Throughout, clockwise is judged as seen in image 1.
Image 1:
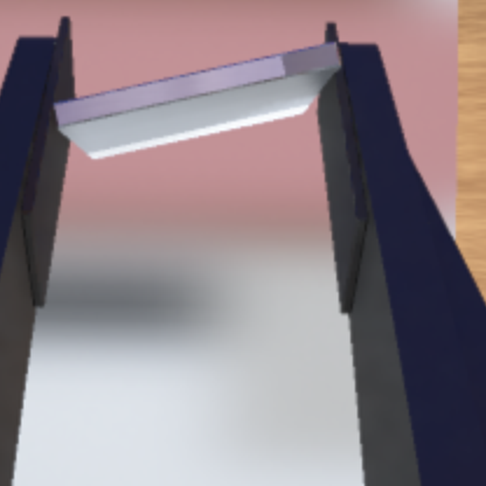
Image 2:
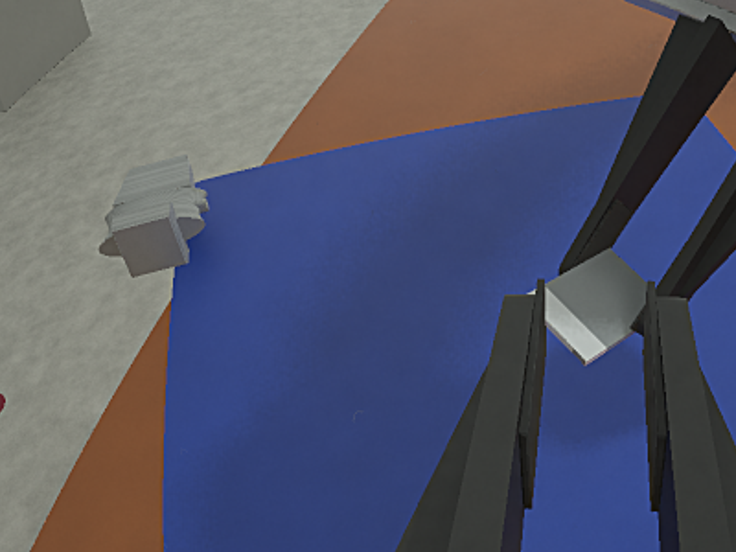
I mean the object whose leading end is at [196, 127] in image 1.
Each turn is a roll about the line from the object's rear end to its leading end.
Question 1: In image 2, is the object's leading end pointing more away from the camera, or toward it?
toward
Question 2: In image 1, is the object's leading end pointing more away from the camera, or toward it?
away
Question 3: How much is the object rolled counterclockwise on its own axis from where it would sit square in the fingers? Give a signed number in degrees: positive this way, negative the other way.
14
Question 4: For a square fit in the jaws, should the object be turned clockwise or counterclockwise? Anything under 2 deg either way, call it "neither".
clockwise
